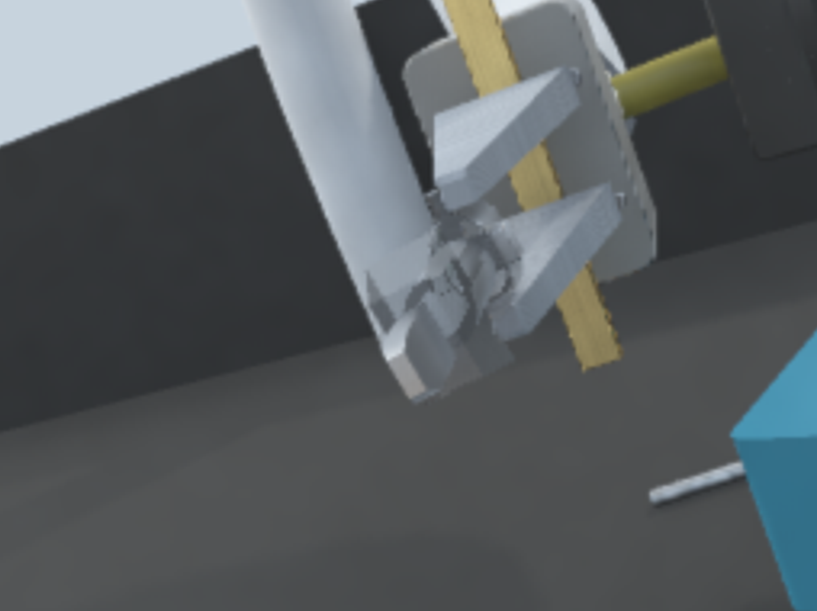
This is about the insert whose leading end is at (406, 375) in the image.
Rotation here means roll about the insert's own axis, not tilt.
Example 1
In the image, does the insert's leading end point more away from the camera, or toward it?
Toward
